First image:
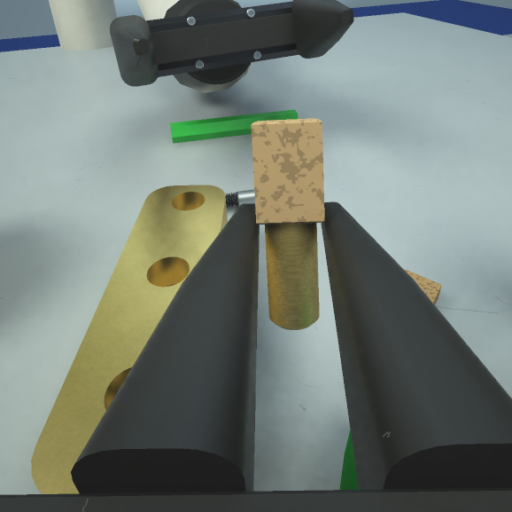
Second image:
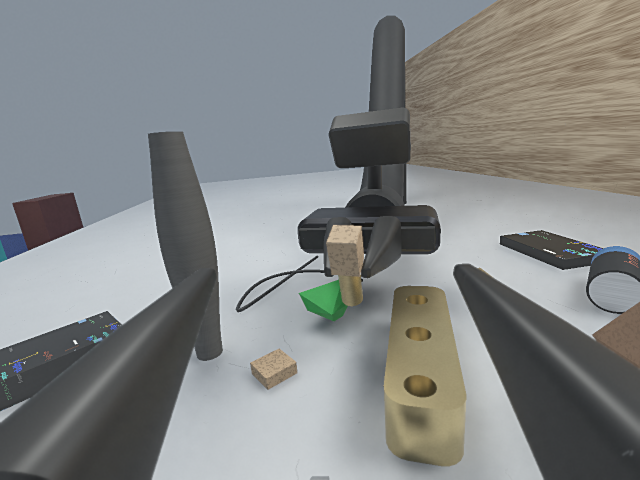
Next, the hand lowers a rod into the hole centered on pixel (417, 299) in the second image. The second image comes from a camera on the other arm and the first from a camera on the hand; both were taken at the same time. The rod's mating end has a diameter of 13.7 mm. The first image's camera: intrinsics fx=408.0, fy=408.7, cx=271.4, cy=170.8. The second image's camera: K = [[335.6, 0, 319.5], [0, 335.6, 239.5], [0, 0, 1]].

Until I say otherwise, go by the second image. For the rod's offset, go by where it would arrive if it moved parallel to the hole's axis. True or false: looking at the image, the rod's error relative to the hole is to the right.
False
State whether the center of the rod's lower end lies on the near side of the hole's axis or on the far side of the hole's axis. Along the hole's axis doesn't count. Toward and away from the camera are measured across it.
Near side
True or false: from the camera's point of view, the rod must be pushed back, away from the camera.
True
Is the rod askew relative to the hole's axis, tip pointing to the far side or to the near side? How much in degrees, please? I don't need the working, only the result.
Far side, 22 deg
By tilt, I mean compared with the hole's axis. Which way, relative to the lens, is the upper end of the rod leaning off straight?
Toward the lens
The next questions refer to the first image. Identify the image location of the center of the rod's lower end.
(294, 319)
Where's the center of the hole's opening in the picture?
(134, 391)
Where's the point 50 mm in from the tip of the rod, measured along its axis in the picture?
(287, 136)
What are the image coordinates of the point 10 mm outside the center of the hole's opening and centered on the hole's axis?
(126, 366)
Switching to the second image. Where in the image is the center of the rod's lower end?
(352, 299)
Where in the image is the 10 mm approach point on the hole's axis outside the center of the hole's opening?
(417, 285)
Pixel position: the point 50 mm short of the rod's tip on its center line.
(344, 239)
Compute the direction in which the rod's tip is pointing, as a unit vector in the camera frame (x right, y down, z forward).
[0.15, 0.78, 0.61]
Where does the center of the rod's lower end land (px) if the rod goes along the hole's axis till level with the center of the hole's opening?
(353, 307)
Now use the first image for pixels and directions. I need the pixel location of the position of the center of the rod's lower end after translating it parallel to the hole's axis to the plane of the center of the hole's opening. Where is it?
(294, 334)
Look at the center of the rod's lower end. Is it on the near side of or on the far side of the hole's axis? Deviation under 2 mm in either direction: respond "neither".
Far side
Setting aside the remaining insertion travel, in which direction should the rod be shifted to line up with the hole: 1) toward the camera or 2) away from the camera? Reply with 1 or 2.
1
